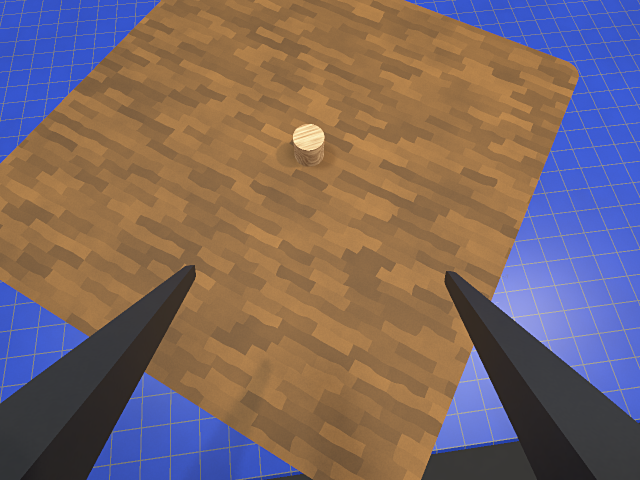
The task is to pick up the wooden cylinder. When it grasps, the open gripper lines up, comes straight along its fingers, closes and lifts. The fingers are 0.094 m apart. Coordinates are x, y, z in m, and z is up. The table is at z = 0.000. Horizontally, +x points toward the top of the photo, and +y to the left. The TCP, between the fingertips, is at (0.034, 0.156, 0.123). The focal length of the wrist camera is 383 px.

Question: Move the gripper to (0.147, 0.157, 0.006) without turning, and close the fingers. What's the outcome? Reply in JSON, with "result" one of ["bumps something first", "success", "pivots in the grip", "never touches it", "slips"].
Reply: {"result": "never touches it"}

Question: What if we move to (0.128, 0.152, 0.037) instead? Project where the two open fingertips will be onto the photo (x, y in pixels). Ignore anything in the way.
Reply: (257, 172) and (396, 175)

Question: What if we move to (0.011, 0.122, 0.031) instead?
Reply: (297, 353) and (459, 357)
